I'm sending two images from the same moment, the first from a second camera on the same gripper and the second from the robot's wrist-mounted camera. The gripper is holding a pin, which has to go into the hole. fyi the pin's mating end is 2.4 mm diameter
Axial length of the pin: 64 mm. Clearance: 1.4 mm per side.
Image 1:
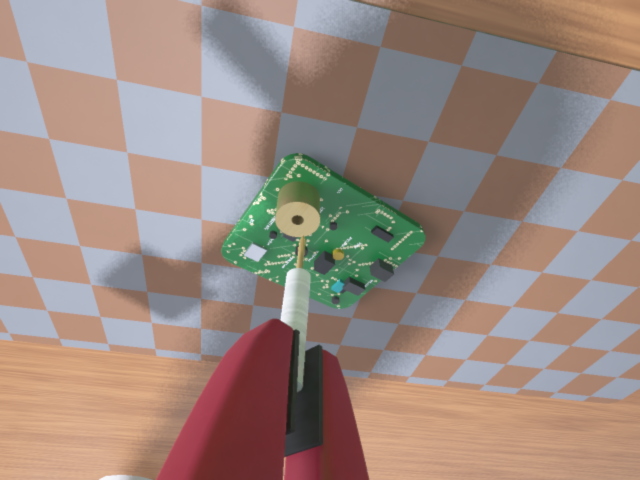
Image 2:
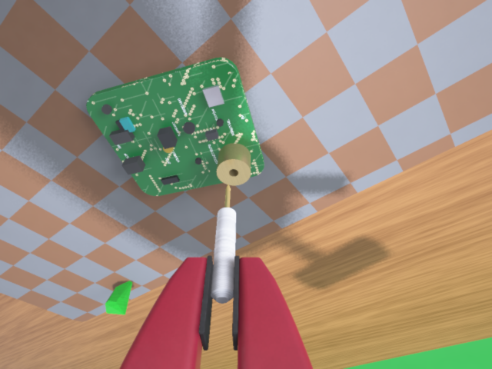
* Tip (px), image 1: (303, 235)
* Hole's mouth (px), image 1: (297, 220)
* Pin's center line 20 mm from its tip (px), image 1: (299, 272)
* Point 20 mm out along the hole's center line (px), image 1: (295, 254)
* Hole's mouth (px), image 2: (233, 172)
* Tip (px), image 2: (228, 184)
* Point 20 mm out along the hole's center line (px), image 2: (232, 199)
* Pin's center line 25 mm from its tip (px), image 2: (226, 219)
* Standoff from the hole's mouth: 8.1 mm
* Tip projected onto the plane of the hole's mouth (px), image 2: (229, 174)
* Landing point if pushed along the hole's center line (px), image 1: (303, 222)
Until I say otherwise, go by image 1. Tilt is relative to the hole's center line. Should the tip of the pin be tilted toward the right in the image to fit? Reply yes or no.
no
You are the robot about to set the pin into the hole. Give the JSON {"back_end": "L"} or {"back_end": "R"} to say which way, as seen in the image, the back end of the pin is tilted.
{"back_end": "L"}
